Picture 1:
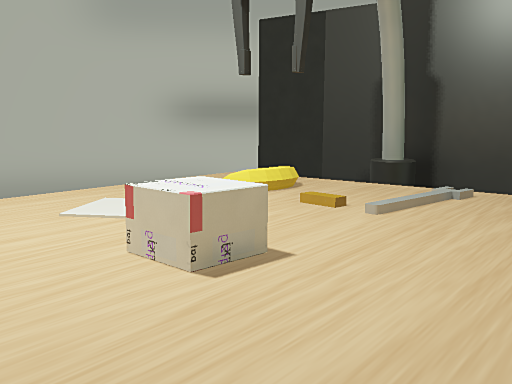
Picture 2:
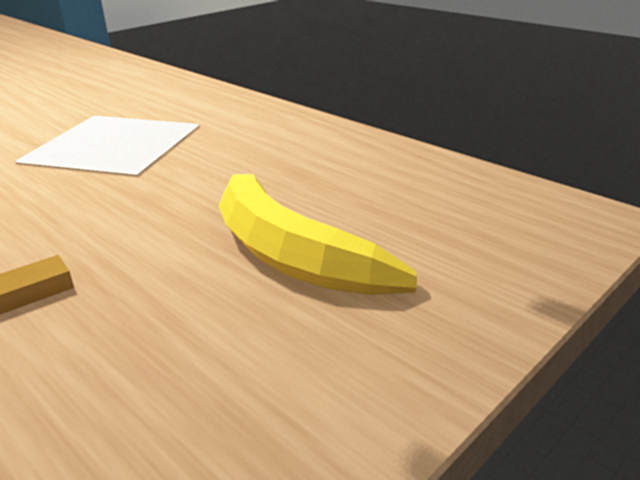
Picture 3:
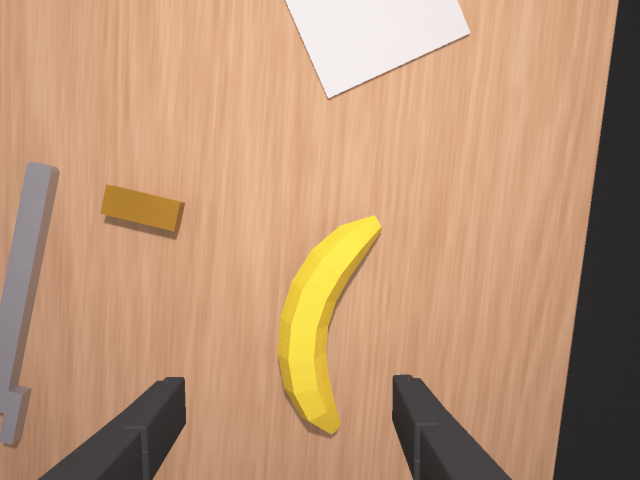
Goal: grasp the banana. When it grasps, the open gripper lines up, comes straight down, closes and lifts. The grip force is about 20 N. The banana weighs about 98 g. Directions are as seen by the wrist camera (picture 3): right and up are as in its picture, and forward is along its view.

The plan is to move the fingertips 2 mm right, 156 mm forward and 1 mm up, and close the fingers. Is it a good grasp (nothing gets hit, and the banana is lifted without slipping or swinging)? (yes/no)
yes

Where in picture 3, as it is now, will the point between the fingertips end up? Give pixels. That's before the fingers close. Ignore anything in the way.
(307, 316)

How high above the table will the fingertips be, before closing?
5 mm
